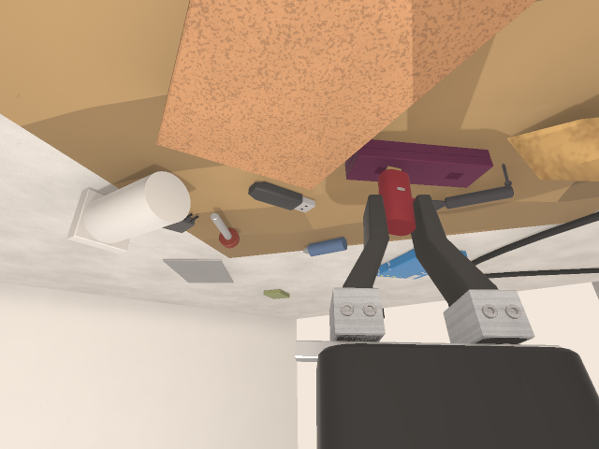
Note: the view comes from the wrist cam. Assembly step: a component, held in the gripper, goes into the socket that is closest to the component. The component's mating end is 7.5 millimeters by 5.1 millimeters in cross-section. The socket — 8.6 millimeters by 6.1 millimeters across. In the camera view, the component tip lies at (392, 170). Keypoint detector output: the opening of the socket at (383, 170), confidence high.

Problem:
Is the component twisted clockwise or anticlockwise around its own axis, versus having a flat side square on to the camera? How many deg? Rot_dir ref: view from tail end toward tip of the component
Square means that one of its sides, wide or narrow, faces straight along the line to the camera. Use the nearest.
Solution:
Hard to tell from this view: probably between 52.0° clockwise and 20.0° clockwise. I'd look again from closer, or from another side.
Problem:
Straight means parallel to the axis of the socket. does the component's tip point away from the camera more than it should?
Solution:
yes
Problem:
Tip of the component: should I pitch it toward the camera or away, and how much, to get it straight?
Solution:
Toward, 12.0°
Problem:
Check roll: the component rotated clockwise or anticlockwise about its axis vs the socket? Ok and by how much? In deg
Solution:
Hard to tell from this view: probably between 13.0° clockwise and 19.0° anticlockwise. I'd look again from closer, or from another side.
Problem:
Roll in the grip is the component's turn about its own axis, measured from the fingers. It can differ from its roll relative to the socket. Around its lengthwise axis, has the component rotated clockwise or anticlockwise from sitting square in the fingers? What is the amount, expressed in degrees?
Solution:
Unclear from this view: somewhere between 39.0° clockwise and 7.0° clockwise. I'd look again from closer, or from another side.
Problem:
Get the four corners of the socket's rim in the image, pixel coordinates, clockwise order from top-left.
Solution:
(378, 166), (393, 168), (388, 174), (373, 173)
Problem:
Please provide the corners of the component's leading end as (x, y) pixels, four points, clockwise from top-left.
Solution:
(387, 165), (401, 168), (396, 175), (383, 172)
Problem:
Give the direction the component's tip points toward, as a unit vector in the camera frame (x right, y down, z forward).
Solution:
[0.10, -0.82, 0.57]
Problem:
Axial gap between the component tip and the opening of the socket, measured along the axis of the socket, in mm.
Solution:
1 mm
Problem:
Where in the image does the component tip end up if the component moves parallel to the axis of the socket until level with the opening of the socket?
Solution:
(392, 168)
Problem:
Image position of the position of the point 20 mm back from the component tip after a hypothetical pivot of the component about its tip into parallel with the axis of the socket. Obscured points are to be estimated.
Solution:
(397, 203)
